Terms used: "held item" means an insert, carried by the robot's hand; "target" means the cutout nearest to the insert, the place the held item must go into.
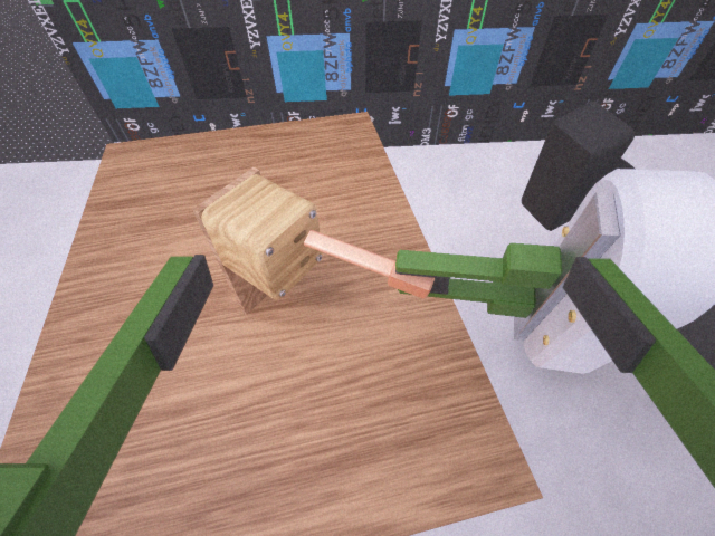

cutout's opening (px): [300, 236]
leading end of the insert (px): [307, 237]
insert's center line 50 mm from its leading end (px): [398, 271]
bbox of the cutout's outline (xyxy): [293, 229, 306, 243]
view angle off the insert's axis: 74°
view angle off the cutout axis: 58°
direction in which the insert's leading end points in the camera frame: [-0.93, -0.35, 0.12]
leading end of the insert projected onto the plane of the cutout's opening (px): [303, 234]
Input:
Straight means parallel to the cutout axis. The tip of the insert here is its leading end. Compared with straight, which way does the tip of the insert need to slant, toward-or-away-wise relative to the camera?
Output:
Away from the camera
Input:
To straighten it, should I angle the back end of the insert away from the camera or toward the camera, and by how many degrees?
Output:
Toward the camera, 15 degrees
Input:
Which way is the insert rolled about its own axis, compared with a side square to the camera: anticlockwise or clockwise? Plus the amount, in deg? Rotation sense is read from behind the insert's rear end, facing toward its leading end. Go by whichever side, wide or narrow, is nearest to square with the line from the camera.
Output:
clockwise, 23°
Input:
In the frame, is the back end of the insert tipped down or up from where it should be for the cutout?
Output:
up
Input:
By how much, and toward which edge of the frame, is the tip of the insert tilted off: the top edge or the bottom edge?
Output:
9° toward the bottom edge
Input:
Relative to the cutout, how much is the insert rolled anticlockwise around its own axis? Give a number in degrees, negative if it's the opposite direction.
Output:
13
